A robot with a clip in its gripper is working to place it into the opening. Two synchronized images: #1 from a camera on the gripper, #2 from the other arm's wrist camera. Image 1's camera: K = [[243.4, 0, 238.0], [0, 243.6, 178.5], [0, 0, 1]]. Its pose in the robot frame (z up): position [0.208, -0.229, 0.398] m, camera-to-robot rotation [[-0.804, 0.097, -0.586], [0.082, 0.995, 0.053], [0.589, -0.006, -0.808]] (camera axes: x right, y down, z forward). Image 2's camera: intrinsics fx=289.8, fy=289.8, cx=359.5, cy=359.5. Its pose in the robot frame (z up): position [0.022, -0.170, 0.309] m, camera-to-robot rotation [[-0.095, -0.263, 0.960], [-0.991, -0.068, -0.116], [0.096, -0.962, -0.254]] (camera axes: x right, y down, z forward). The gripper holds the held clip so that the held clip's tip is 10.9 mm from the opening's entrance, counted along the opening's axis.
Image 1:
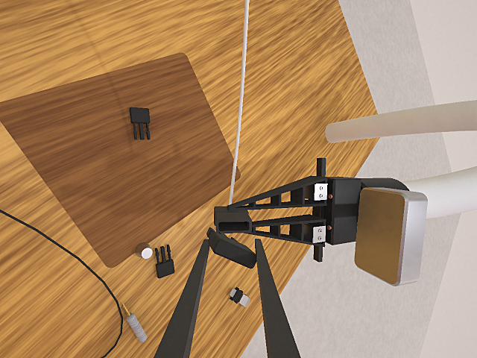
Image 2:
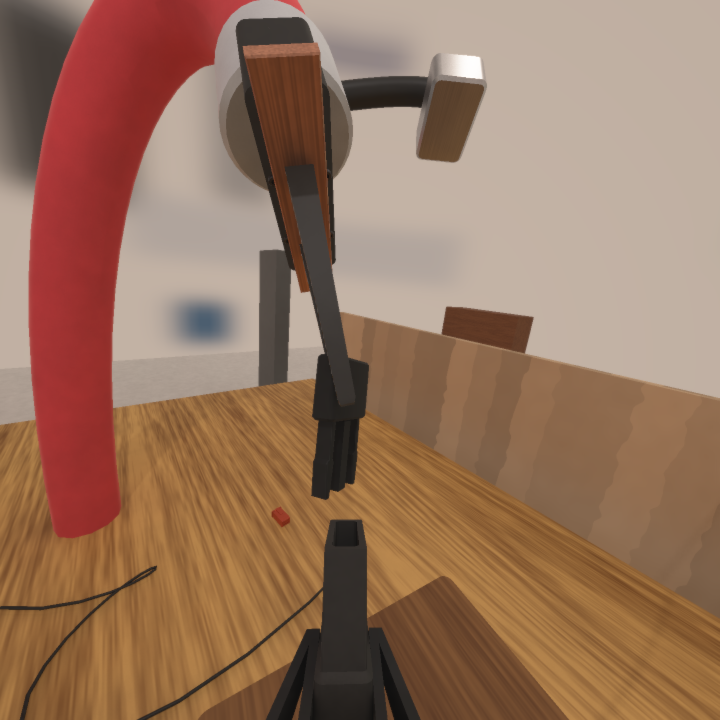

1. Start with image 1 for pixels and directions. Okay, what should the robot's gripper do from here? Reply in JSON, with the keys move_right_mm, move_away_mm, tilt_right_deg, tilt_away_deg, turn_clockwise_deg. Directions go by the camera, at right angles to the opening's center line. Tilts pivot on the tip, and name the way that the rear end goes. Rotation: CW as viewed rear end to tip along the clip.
{"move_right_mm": 12.4, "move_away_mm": -2.0, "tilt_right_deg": -10, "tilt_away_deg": 2, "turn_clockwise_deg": -27}
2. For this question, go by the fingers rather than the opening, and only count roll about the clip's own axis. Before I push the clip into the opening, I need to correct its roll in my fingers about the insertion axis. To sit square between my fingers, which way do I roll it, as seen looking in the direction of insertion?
Counterclockwise
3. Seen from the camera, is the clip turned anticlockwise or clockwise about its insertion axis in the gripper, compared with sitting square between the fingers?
Clockwise
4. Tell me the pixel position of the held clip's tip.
(220, 236)
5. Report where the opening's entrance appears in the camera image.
(234, 226)
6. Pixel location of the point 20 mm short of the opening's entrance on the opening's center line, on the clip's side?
(236, 233)
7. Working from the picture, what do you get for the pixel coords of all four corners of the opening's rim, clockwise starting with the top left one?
(218, 222), (249, 221), (249, 230), (218, 231)
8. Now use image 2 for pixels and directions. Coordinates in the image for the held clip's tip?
(334, 488)
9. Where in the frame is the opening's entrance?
(346, 532)
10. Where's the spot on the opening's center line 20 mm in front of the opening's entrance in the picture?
(347, 465)
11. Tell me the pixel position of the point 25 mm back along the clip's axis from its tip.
(340, 420)
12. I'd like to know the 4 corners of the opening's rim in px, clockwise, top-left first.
(335, 521), (356, 521), (359, 546), (332, 546)
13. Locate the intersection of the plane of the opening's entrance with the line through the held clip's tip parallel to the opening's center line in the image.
(333, 521)
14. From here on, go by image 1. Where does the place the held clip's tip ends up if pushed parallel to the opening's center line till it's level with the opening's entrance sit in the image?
(219, 231)
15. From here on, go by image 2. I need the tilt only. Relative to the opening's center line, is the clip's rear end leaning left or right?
right
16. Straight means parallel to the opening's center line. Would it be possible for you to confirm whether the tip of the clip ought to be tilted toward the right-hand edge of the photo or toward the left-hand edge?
It ought to be tilted toward the right-hand edge.
